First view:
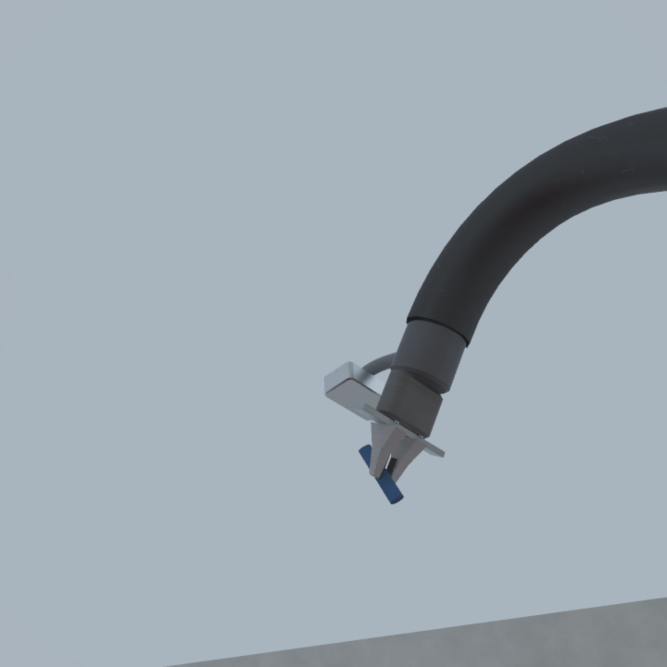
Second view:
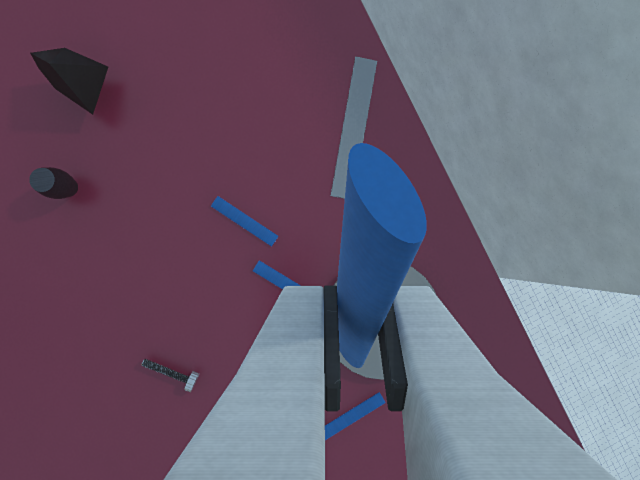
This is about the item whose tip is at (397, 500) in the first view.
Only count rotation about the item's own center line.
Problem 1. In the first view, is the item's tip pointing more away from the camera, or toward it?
Toward
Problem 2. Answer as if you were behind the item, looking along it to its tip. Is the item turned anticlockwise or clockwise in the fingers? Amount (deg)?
Anticlockwise, 26°
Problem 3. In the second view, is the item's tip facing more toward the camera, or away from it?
Away
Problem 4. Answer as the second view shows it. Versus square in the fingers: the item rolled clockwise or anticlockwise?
Anticlockwise
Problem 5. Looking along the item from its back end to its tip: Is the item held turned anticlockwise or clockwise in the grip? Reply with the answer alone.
Anticlockwise
